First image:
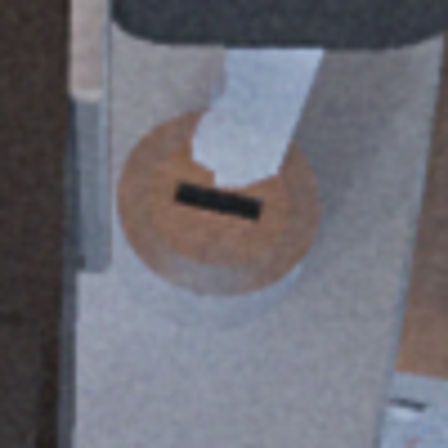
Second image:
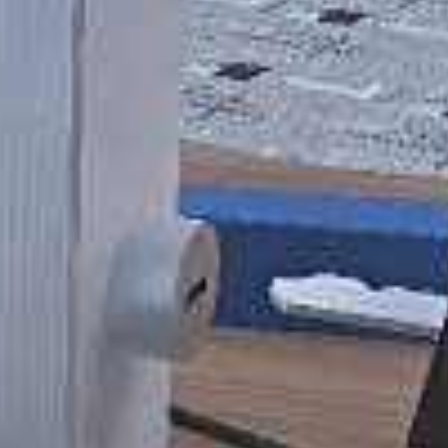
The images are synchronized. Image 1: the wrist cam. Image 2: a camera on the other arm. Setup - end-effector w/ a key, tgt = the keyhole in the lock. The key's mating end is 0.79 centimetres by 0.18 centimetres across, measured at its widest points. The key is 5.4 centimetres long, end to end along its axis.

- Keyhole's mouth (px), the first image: (218, 201)
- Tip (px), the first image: (228, 177)
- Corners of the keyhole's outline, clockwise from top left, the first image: (178, 180), (263, 199), (259, 222), (172, 203)
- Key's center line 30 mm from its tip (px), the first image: (279, 17)
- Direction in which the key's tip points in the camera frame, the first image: [-0.05, 0.59, 0.81]
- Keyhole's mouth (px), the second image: (195, 293)
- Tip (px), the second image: (274, 288)
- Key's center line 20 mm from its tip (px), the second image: (415, 311)
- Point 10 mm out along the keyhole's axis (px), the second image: (263, 304)
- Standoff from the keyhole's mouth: 11.4 mm
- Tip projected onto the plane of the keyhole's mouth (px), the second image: (196, 276)
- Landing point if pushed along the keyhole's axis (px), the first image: (212, 224)
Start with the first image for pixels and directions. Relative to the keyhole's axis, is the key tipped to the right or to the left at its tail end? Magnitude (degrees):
0°
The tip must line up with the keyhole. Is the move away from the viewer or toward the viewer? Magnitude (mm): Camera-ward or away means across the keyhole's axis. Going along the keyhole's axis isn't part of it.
Away, 2.6 mm
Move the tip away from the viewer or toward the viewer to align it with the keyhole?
Away
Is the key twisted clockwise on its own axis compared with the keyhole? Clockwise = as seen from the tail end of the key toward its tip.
No
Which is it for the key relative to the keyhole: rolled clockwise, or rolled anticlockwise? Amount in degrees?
Anticlockwise, 13°
